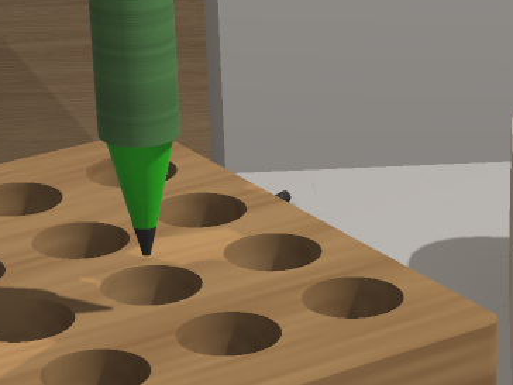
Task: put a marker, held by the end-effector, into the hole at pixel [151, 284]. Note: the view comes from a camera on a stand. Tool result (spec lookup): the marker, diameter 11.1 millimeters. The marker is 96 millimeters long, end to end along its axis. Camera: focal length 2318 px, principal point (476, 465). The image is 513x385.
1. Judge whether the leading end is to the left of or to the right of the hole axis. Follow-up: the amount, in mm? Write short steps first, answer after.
Leading end at (146, 254), hole at (151, 284)
Gap along the axis ≈ 8.5 mm
Pushed straight in, it lands at (150, 310)
Its miss has a component of 3.0 px left
Scale that way ≈ 7.11 px/mm
Offset = 3.0 / 7.11 = 0.4 mm
Answer: 0.4 mm left

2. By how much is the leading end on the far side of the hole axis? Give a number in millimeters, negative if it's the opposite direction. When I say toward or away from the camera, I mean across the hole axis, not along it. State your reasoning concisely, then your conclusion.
Leading end at (146, 254), hole at (151, 284)
Gap along the axis ≈ 8.5 mm
Pushed straight in, it lands at (150, 310)
Its miss has a component of 25.8 px to the near side
Scale that way ≈ 2.84 px/mm
Offset = 25.8 / 2.84 = 9.1 mm
Answer: -9.1
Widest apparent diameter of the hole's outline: 102 px
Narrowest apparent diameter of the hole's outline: 40 px
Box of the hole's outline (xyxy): [100, 264, 202, 305]
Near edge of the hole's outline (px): (152, 305)
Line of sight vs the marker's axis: 67 degrees
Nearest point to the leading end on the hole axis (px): (148, 229)
